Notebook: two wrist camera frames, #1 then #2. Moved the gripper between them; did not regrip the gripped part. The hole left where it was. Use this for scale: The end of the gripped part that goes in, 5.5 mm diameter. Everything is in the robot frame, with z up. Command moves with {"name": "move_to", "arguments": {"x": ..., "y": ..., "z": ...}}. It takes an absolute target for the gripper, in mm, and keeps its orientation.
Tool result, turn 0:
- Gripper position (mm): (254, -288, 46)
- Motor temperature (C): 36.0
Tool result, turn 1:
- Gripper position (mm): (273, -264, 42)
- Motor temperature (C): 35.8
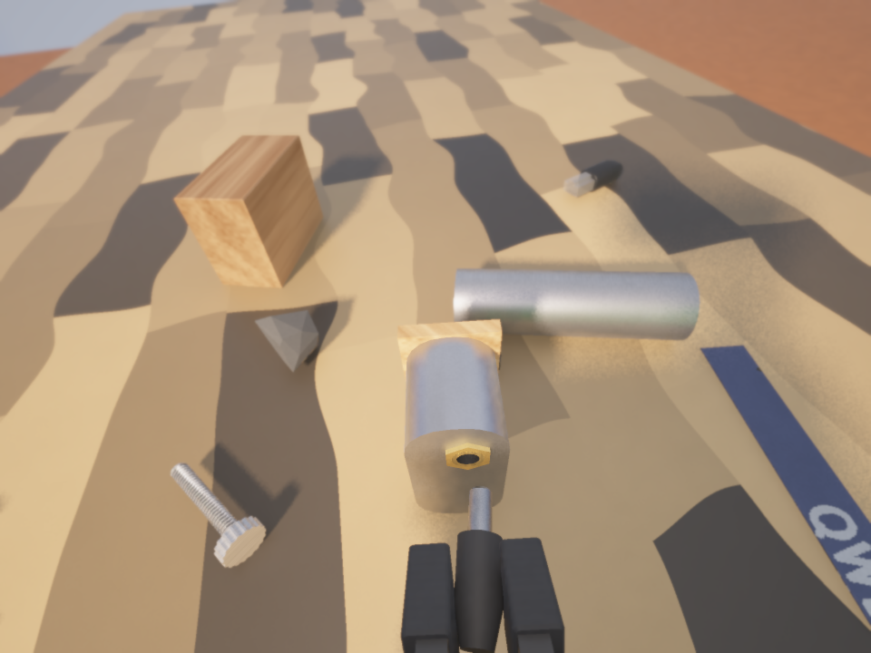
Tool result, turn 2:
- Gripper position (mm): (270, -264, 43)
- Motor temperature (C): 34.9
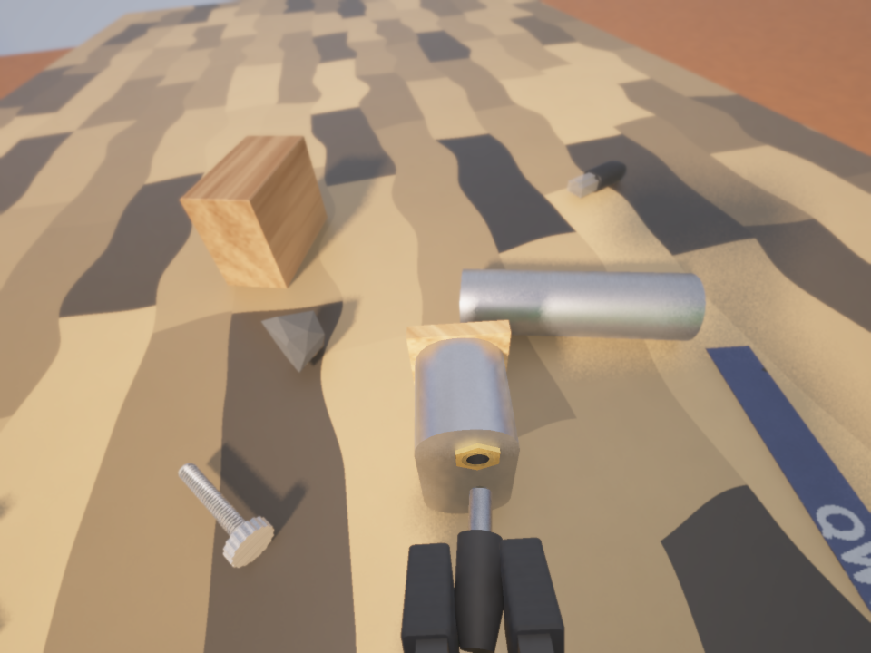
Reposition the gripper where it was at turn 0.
{"name": "move_to", "arguments": {"x": 254, "y": -288, "z": 46}}
